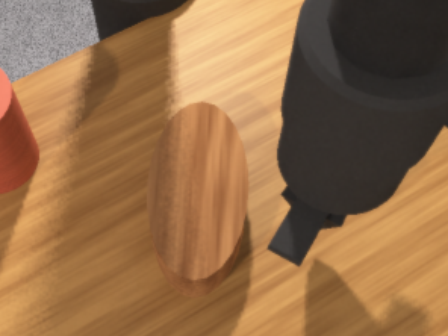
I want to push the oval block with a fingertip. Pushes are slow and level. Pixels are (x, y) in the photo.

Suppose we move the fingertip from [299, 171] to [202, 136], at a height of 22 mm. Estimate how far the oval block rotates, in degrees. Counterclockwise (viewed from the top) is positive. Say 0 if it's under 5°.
31
